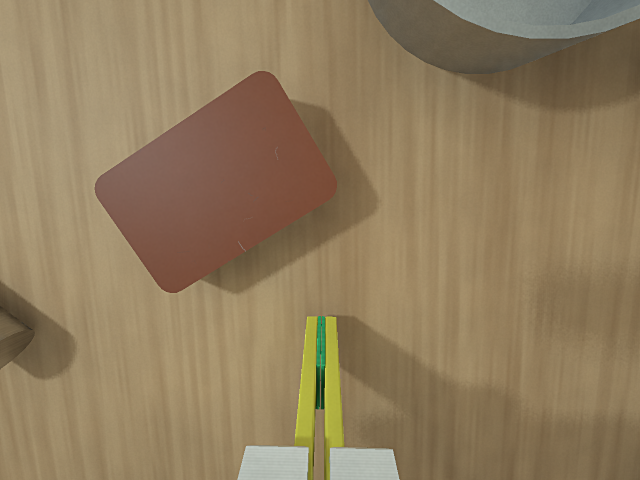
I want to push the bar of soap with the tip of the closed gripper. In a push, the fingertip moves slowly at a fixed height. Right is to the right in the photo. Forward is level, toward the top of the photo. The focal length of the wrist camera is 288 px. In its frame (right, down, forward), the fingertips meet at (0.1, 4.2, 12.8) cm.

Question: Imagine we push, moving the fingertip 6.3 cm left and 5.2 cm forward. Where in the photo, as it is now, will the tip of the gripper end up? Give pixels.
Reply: (173, 217)

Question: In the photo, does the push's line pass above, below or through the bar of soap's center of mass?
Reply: Below it

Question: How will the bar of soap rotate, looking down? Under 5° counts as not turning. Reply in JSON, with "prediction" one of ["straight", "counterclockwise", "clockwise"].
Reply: {"prediction": "clockwise"}
